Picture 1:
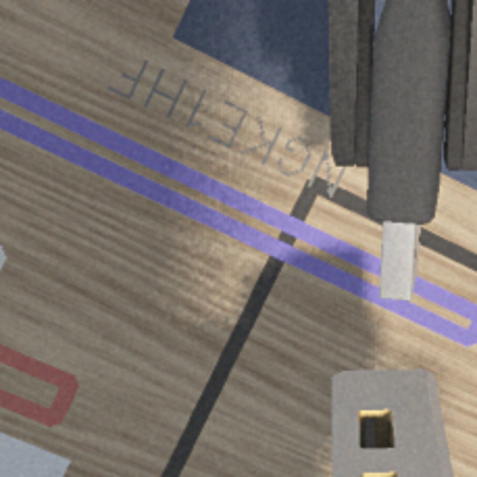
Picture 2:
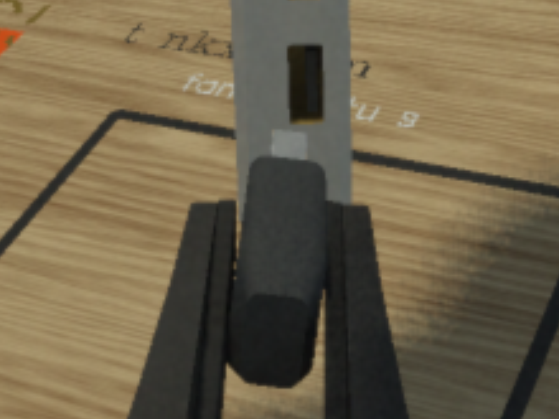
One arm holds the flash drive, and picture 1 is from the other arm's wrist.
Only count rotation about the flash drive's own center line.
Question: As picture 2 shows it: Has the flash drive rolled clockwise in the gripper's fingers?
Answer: Yes
